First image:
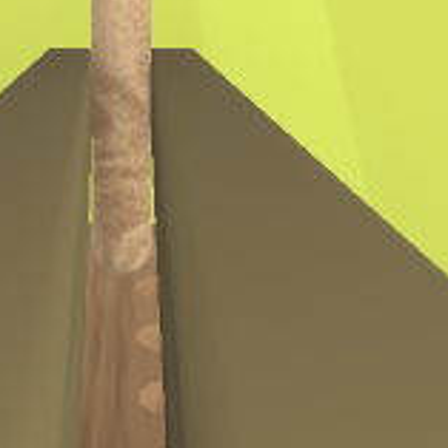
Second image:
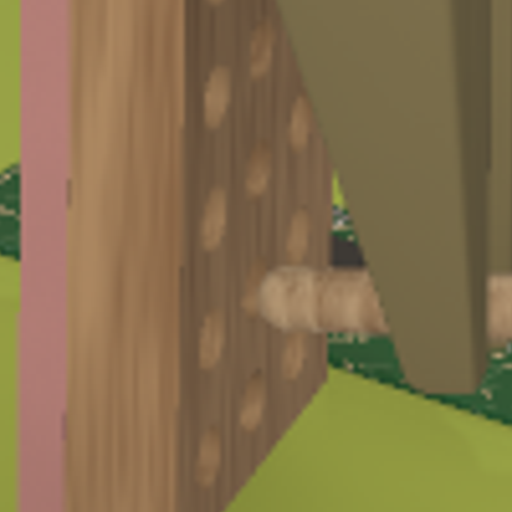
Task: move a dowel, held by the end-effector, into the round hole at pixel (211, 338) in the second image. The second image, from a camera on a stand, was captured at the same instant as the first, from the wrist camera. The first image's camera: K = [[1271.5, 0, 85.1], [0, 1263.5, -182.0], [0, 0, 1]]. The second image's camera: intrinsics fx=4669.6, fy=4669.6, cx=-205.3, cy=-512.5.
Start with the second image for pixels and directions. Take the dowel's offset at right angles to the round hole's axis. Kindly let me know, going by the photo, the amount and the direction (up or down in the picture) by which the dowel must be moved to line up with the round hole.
Down, 5.4 mm
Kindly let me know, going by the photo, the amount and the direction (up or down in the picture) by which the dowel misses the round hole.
Up, 5.4 mm
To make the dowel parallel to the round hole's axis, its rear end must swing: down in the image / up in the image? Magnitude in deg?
8° down
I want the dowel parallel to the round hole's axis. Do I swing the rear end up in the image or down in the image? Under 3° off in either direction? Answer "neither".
down
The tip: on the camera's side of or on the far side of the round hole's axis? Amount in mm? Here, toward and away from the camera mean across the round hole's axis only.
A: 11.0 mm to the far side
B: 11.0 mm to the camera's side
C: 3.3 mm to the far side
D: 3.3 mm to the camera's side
C
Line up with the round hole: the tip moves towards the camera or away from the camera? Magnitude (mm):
3.3 mm towards
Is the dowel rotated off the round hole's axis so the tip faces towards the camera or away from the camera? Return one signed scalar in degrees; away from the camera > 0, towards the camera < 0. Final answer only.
4
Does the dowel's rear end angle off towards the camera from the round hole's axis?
yes
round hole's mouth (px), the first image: (165, 287)
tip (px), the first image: (122, 269)
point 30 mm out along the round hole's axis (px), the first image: (165, 48)
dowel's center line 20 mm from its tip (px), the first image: (121, 114)
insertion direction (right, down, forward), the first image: [0.00, 1.00, 0.02]
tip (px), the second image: (260, 296)
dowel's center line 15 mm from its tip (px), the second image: (391, 302)
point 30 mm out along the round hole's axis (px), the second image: (479, 391)
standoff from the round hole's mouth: 3.6 mm
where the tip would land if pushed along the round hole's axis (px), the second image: (229, 290)
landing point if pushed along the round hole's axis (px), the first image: (122, 298)
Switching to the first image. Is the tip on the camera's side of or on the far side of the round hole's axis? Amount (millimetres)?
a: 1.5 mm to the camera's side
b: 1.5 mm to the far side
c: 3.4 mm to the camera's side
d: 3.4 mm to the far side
c
